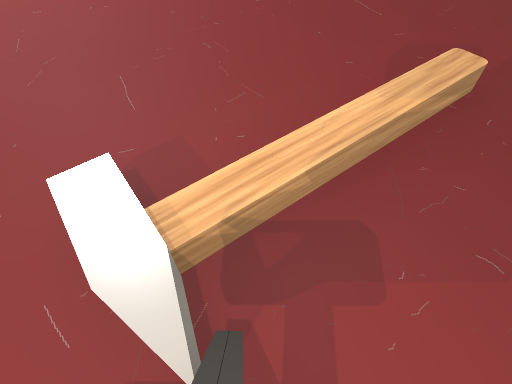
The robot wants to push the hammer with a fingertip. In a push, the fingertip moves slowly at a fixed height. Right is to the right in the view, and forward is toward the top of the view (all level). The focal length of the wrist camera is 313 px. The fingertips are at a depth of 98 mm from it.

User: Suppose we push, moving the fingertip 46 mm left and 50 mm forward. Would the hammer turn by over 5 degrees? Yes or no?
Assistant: Yes
